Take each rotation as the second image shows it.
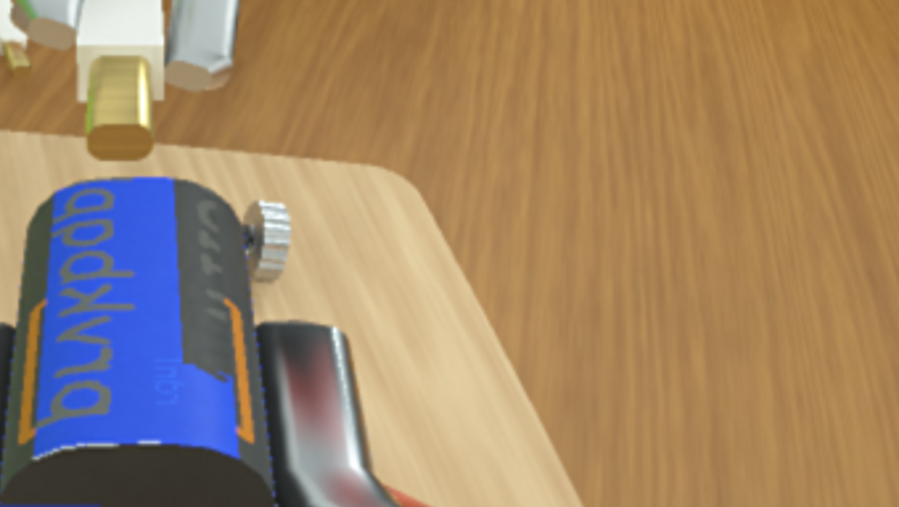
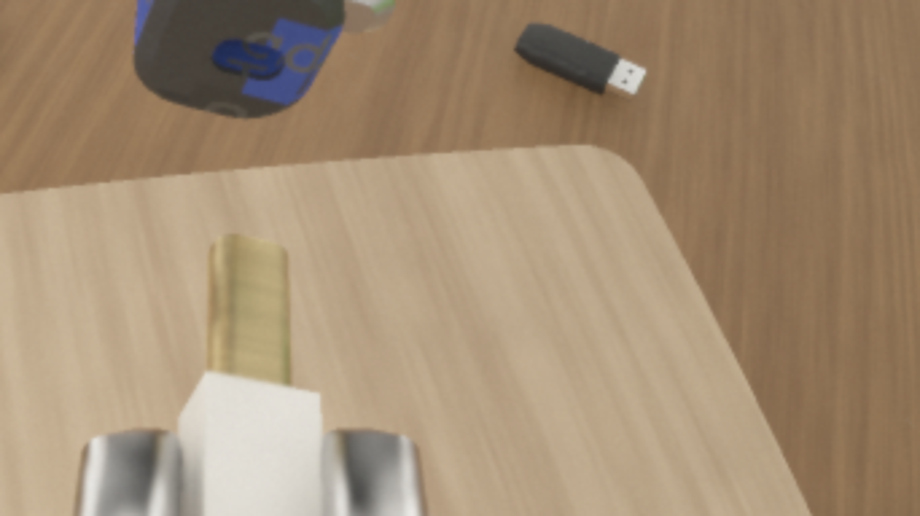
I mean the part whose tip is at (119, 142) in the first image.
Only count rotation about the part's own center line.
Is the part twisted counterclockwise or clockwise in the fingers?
clockwise
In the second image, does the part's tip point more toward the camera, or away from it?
away
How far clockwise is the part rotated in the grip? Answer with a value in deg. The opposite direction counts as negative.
20
